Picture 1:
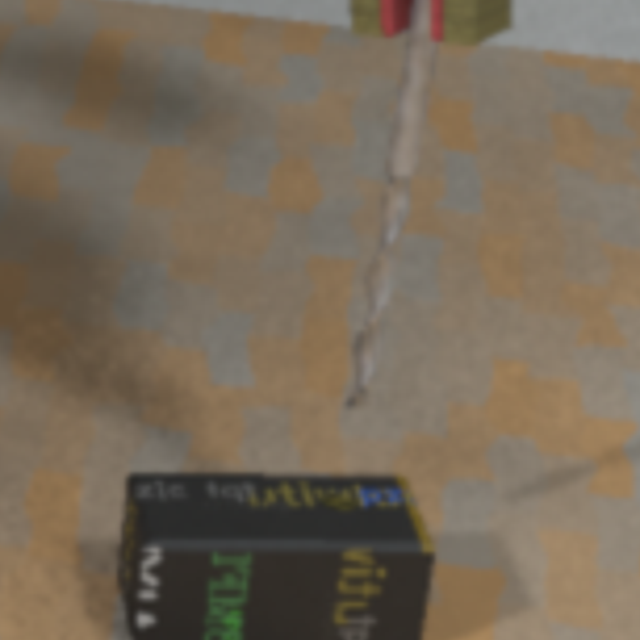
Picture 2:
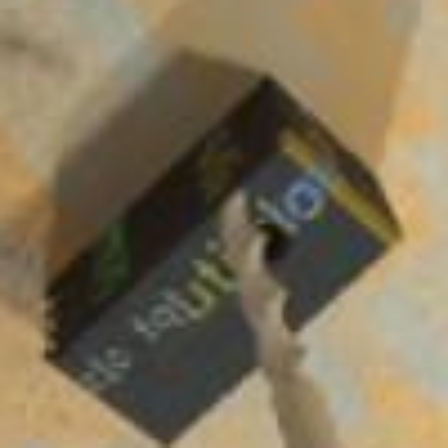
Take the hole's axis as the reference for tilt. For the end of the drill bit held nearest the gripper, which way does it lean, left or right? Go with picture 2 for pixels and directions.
right
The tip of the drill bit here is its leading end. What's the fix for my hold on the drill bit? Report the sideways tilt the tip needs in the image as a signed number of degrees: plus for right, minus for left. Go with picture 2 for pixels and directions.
3°
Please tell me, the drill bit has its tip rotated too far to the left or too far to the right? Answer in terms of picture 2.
Too far to the left.
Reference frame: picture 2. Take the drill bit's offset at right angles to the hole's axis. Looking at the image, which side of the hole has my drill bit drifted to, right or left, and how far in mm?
Left, 2.9 mm
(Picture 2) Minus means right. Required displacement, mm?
-2.9 mm
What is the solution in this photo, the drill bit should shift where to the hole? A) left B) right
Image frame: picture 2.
B
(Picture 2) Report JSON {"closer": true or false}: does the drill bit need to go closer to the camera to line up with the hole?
{"closer": false}
